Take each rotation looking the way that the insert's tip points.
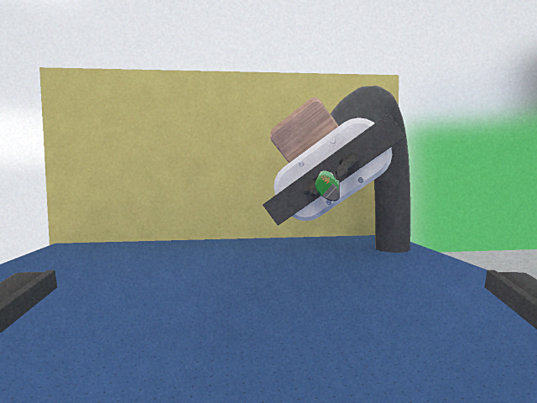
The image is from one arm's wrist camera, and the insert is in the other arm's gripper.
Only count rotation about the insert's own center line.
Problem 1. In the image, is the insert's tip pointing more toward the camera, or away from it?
Toward
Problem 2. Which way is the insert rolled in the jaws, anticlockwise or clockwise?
Clockwise
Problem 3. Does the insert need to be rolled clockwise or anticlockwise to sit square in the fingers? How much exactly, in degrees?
13° anticlockwise
